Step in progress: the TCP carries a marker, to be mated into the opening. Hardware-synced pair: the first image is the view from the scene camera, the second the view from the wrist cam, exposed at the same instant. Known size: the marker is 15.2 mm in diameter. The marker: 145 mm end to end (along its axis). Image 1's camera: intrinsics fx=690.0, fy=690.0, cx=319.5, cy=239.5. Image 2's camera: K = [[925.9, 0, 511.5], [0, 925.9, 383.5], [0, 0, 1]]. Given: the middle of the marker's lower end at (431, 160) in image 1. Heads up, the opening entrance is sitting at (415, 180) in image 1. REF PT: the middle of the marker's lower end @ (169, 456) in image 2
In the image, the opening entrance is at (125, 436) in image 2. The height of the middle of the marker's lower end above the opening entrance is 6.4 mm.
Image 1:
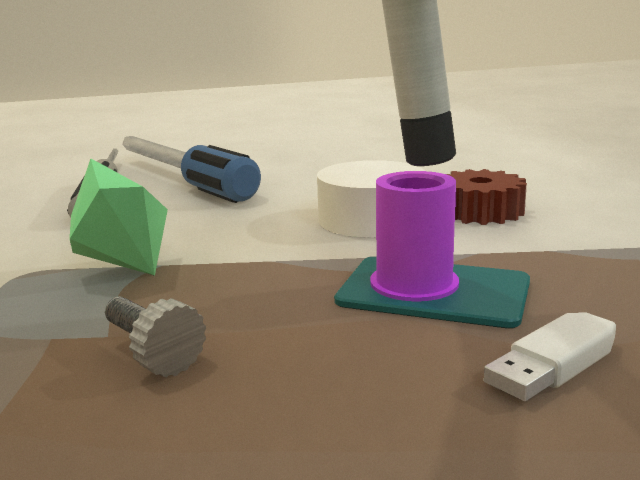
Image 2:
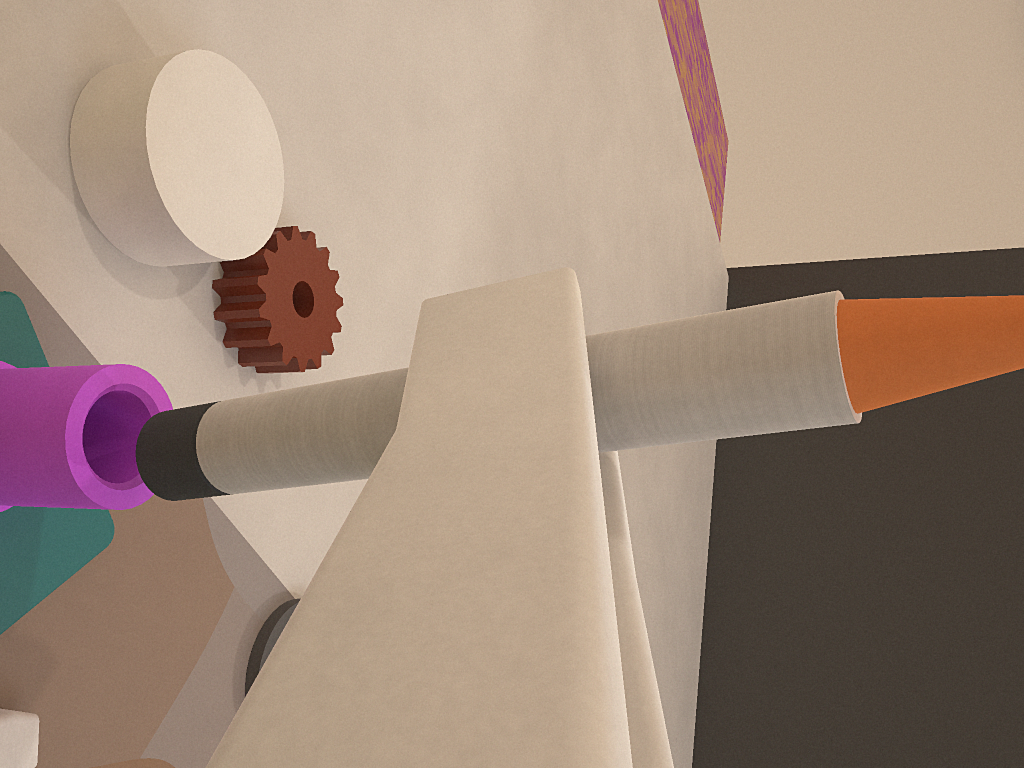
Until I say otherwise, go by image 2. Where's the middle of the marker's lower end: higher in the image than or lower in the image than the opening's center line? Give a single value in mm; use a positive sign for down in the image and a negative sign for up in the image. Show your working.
Leading end at (169, 456), opening at (125, 436)
Gap along the axis ≈ 6.4 mm
Pushed straight in, it lands at (139, 455)
Its miss has a component of 19.2 px down in the image
Scale that way ≈ 5.94 px/mm
Offset = 19.2 / 5.94 = 3.2 mm
So: +3.2

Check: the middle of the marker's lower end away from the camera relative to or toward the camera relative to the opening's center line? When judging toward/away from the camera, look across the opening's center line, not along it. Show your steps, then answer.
Image 2: leading end at (169, 456), opening at (125, 436)
Image 1: leading end at (431, 160), opening at (415, 180)
Let g be the gap along the axis, d the offset away from image 2's camera, and s the offset downward in image 2
s ≈ 3.2 mm
In image 2 it looks 6.9 mm out along the axis: 0.71 g + 0.71 d - 0.01 s = 6.9
In image 1 it looks 6.3 mm out along the axis: 0.96 g + 0.2 d - 0.18 s = 6.3
Solving: g = 6.5 mm, d = 3.3 mm
So: away

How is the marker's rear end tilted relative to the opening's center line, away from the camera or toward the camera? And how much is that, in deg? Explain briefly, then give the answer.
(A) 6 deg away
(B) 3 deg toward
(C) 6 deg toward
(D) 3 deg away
Leading end at (169, 456)
50 mm back along its center line: (415, 420)
If it were straight, that would be at (435, 458)
The difference has a component of 17.0 px toward the camera
At about 3.21 px/mm, that's 17.0 / 3.21 = 5.3 mm
Its rear end leans asin(5.3 / 50) = 6° that way, so its leading end points away from the camera
So: C

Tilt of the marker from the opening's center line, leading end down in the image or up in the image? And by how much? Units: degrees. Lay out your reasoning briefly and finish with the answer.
Leading end at (169, 456)
50 mm back along its center line: (415, 420)
If it were straight, that would be at (435, 458)
The difference has a component of 37.9 px up in the image
At about 6.91 px/mm, that's 37.9 / 6.91 = 5.5 mm
Its rear end leans asin(5.5 / 50) = 6° that way, so its leading end points down in the image
So: down, 6 deg
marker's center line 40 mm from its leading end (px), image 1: (412, 24)
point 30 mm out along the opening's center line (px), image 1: (416, 81)
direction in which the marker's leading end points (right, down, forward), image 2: [-0.87, 0.14, 0.46]
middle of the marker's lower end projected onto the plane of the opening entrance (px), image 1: (431, 180)
